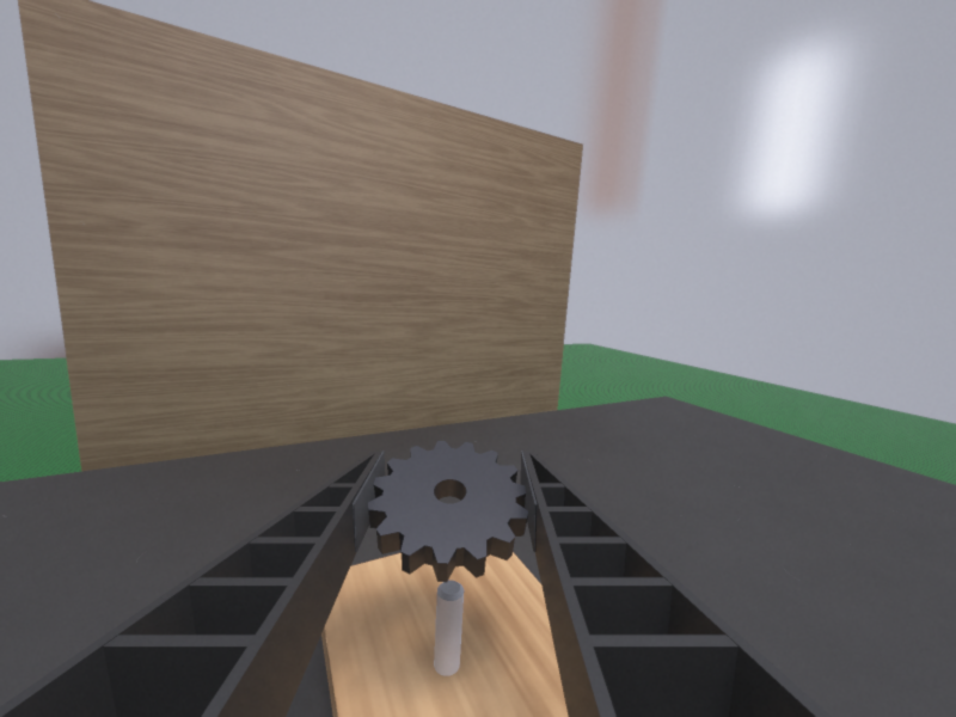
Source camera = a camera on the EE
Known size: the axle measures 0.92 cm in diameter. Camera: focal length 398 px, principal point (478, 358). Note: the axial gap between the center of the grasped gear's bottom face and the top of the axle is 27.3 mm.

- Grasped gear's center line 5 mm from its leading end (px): (449, 497)
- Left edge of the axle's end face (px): (441, 586)
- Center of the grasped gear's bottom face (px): (449, 508)
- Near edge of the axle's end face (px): (450, 594)
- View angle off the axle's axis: 49°
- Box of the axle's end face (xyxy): [441, 580, 460, 594]
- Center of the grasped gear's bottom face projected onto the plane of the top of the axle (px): (446, 580)
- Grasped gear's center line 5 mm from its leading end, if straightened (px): (450, 495)

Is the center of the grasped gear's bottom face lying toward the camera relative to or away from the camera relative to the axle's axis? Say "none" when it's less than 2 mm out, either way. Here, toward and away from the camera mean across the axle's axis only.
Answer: Away

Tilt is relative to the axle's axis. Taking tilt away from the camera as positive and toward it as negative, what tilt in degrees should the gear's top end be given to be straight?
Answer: +16°

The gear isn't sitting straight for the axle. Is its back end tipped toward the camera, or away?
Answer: Toward
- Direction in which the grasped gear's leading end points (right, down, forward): [-0.06, 0.89, 0.45]
